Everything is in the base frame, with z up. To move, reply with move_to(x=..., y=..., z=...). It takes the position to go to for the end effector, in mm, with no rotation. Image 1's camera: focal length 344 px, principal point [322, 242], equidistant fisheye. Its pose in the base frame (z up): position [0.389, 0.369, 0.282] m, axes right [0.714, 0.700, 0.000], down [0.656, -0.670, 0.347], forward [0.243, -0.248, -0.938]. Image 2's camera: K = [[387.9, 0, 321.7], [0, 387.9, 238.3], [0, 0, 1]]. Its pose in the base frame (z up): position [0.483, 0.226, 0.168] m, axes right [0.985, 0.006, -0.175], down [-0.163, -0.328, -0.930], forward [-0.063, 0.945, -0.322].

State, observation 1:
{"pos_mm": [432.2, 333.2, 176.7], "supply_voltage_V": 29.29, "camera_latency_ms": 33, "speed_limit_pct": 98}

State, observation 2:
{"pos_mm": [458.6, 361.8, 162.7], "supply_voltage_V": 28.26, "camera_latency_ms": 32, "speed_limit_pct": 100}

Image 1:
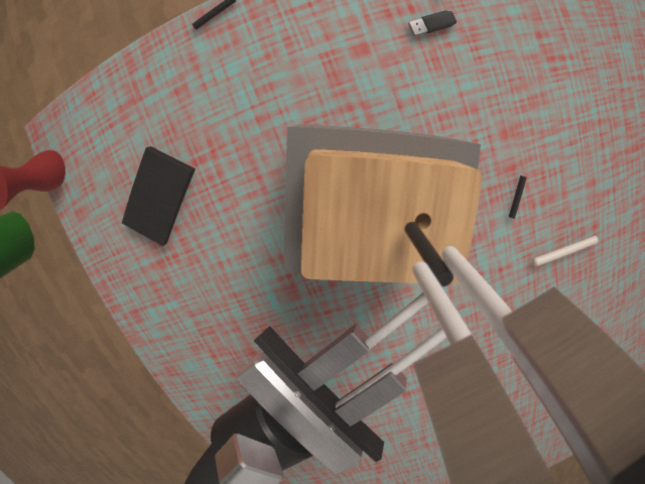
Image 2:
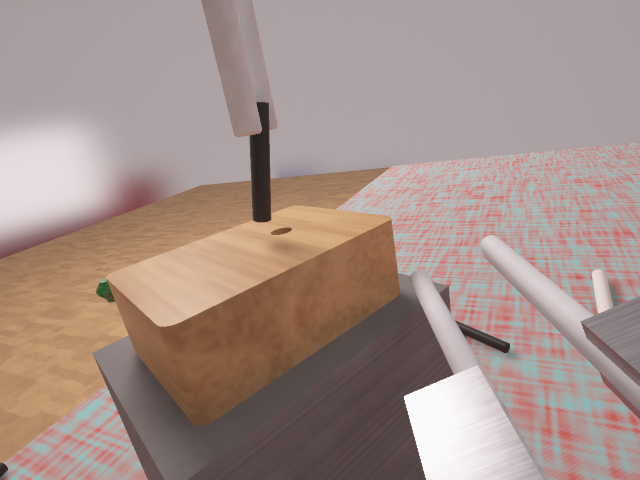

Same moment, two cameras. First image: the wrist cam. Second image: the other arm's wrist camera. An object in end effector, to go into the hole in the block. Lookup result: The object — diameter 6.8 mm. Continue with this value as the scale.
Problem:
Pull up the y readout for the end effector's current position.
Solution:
361.8

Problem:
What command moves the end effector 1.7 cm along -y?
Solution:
move_to(x=458.6, y=344.8, z=162.7)
